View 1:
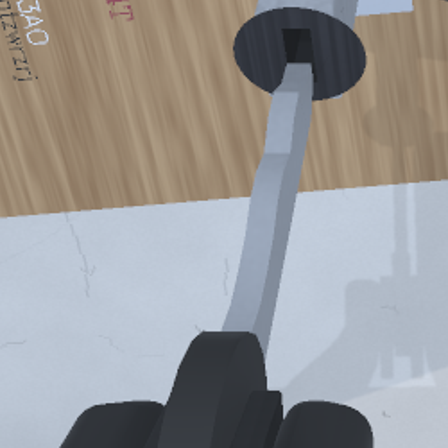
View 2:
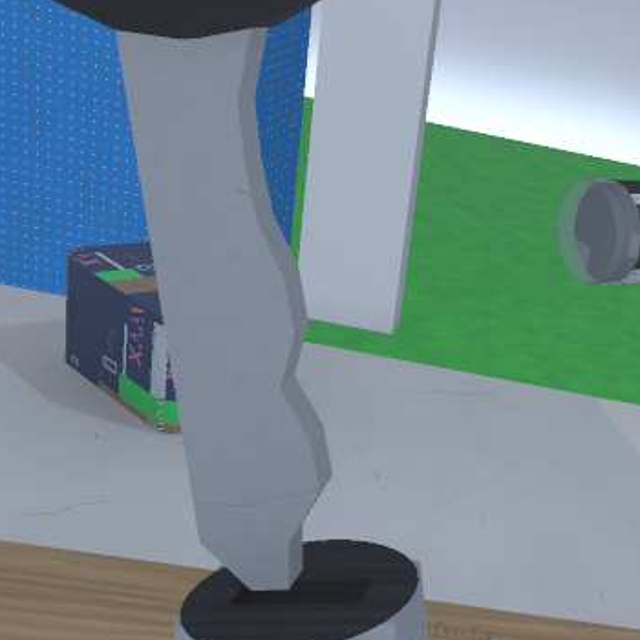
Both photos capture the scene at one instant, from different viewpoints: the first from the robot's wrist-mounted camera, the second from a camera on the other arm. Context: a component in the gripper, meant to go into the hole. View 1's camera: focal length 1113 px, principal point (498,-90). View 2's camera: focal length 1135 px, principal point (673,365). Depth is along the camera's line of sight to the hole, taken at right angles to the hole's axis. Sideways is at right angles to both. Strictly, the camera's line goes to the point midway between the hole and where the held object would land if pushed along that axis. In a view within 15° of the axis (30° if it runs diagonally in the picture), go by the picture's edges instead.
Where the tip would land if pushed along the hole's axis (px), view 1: (301,65)

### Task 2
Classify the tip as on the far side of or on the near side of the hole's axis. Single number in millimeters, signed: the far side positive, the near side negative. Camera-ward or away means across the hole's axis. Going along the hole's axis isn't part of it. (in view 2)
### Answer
+0.5
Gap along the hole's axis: 0.8 mm
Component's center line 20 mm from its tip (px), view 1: (264,243)
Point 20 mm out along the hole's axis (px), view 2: (256,250)
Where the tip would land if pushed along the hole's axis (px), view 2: (278,592)
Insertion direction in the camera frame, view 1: [0.01, -0.62, 0.79]
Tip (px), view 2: (277,579)
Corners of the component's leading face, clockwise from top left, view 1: (286,63), (310,63), (313,78), (289,78)
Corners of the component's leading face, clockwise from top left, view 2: (265,570), (302,569), (288,589), (251,590)
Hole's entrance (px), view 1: (300,55)
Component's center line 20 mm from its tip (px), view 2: (228,236)
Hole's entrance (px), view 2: (302,592)
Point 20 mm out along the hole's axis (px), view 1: (263,226)
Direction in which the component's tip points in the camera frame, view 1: [0.01, -0.62, 0.79]
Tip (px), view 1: (300,71)
